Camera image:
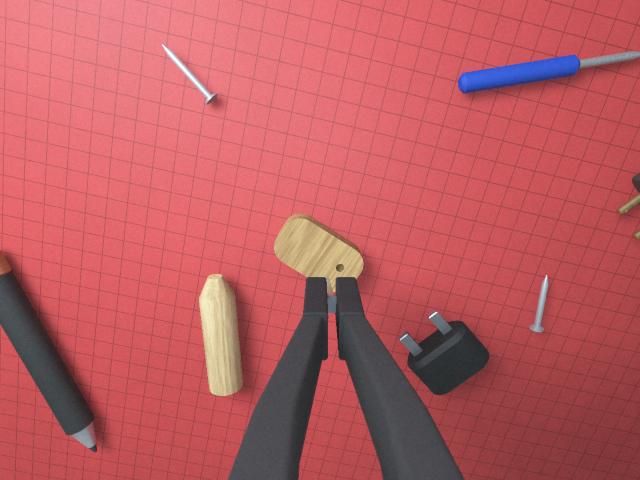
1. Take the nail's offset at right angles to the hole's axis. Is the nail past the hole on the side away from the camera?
No

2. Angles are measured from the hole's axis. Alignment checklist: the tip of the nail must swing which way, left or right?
right

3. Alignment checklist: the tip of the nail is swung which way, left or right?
left

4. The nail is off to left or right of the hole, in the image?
Left
